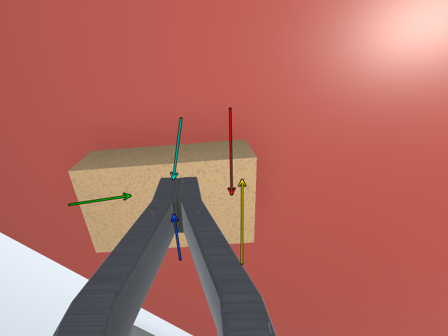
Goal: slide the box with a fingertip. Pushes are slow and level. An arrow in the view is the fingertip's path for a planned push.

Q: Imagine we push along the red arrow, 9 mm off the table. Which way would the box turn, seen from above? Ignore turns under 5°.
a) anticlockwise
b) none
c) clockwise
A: c
